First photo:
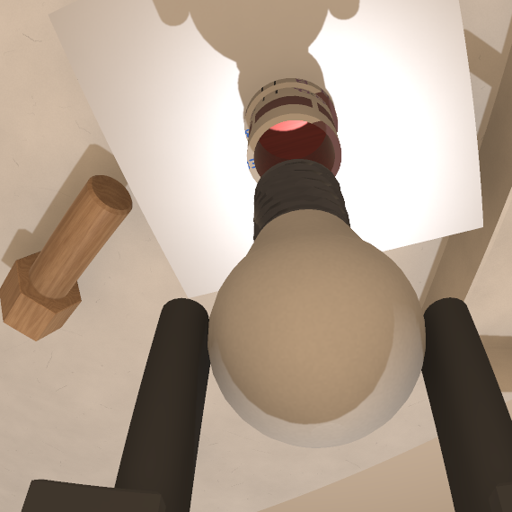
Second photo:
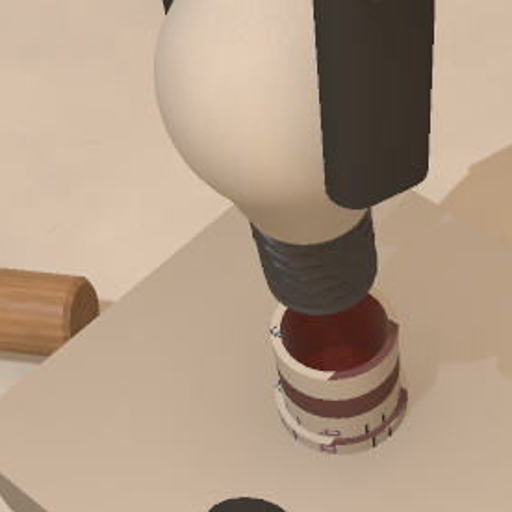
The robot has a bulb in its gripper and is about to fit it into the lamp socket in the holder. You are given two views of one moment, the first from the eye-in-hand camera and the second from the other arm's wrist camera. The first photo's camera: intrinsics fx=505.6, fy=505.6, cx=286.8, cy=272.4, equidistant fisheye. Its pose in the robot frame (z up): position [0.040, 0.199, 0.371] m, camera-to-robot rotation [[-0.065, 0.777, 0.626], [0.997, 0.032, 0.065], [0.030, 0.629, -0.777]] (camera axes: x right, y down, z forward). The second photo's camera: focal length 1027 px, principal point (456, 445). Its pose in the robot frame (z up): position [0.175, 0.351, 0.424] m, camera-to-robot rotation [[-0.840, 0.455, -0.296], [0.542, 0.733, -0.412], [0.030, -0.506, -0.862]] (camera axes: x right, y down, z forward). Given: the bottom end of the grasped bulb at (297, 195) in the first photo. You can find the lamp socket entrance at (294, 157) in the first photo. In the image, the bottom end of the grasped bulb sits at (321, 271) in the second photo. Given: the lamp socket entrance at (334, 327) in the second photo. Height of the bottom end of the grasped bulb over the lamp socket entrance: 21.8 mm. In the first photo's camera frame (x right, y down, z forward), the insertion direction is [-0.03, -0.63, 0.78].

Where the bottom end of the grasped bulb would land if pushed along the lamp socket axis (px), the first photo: (294, 161)
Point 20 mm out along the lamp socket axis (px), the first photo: (297, 187)
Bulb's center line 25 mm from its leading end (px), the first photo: (304, 249)

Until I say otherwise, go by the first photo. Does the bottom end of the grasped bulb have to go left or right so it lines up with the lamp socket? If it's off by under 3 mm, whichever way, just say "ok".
ok
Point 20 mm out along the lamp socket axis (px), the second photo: (328, 273)
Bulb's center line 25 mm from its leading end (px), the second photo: (307, 196)

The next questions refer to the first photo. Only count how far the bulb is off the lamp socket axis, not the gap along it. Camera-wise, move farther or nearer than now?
Nearer

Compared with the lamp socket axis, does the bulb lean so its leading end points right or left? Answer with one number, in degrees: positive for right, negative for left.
-1

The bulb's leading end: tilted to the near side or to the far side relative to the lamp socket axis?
Near side

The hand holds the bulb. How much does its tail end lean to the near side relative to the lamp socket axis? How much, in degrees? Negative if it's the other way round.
-3
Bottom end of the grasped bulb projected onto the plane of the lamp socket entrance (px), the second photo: (329, 329)
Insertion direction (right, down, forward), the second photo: [-0.03, 0.51, 0.86]
